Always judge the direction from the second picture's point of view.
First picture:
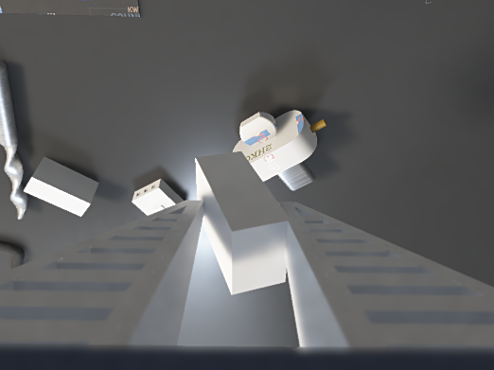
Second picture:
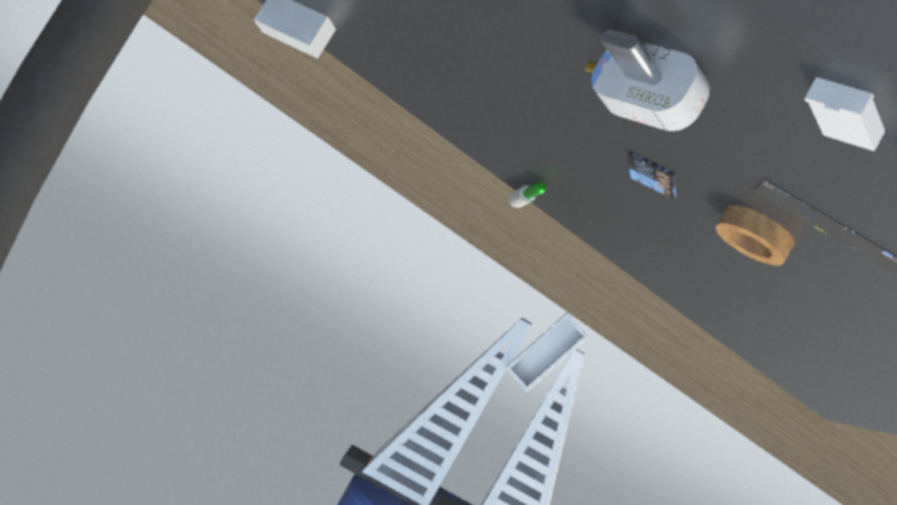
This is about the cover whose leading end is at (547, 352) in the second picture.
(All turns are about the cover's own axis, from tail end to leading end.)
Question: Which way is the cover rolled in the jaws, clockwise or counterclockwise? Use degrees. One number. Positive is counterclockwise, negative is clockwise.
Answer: -19
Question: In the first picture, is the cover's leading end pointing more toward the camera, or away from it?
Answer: Away
